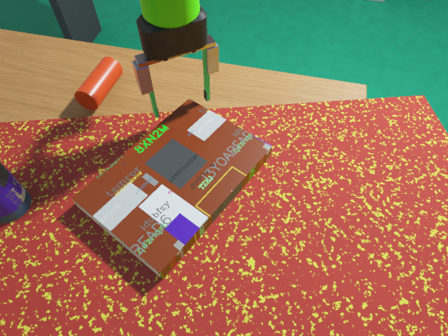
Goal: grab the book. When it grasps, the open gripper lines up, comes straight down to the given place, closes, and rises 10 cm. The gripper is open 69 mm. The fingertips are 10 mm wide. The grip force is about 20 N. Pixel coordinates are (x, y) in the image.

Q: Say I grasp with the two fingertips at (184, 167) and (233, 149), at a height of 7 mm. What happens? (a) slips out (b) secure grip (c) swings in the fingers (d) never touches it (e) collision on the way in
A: e
